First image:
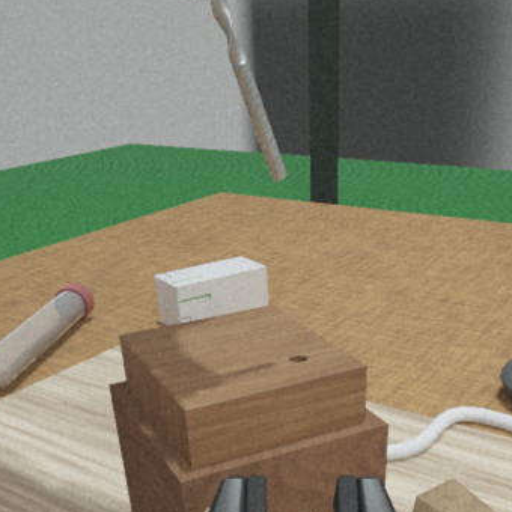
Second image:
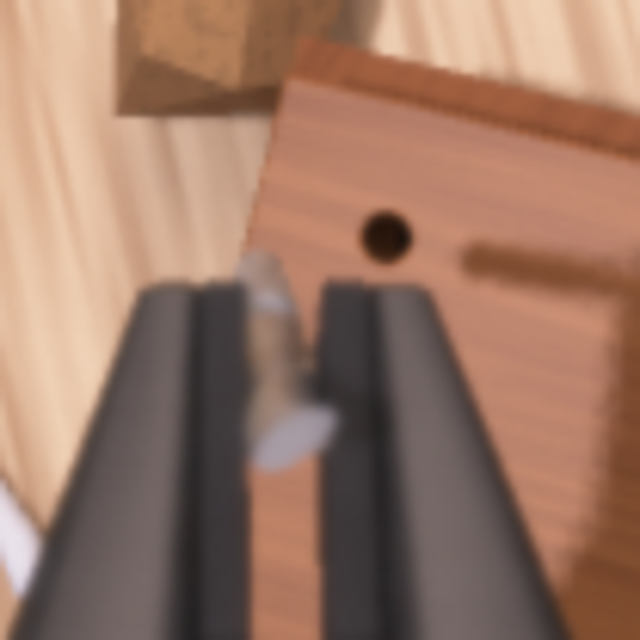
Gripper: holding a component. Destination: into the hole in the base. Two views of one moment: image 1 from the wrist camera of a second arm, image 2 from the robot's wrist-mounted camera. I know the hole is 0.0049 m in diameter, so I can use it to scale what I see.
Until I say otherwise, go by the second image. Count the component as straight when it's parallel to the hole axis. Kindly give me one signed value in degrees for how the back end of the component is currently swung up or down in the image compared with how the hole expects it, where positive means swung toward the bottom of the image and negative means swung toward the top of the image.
+6°
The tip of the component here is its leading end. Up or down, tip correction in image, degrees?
Down 6°
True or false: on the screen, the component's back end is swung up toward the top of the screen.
False
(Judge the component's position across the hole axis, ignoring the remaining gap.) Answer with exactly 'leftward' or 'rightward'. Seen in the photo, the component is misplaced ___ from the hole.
rightward
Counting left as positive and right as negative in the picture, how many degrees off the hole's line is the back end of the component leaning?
-19°
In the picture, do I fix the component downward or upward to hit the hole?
Fix it upward in the picture.
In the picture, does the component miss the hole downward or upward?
It misses downward in the picture.
